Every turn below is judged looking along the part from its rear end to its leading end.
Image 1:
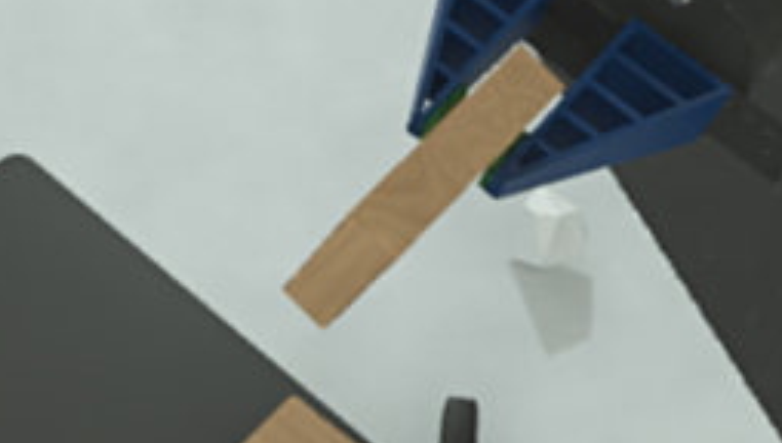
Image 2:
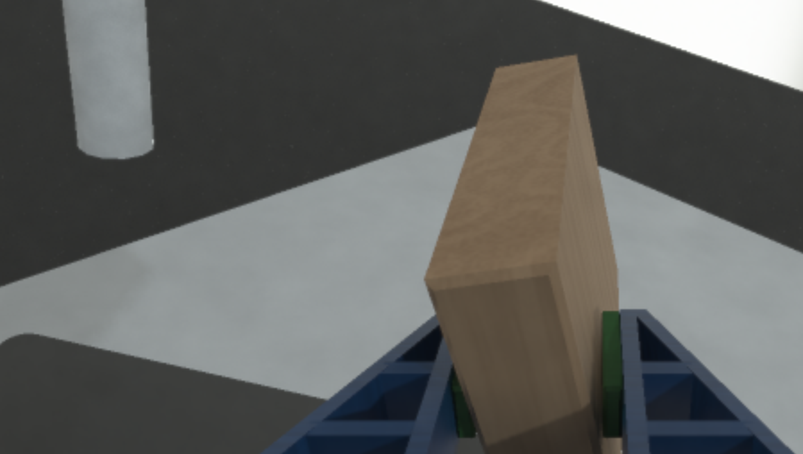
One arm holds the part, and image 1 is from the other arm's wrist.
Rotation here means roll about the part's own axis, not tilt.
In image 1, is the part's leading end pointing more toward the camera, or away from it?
Toward
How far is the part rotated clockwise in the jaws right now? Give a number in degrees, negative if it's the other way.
-10
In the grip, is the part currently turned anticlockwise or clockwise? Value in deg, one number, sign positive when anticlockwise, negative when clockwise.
10
